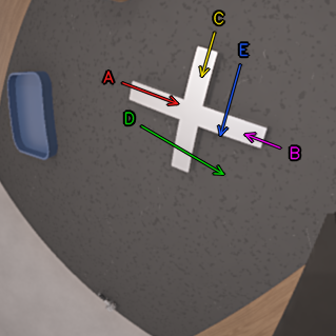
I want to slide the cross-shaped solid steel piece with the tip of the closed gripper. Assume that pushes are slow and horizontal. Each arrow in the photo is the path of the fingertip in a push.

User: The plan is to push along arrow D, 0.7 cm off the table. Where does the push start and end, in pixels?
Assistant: From (141, 126) to (223, 174)

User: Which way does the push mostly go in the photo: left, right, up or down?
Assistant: right

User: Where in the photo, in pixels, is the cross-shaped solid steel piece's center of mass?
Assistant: (193, 111)

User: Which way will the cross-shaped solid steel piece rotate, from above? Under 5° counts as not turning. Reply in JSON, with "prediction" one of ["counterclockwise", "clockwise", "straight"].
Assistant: {"prediction": "counterclockwise"}
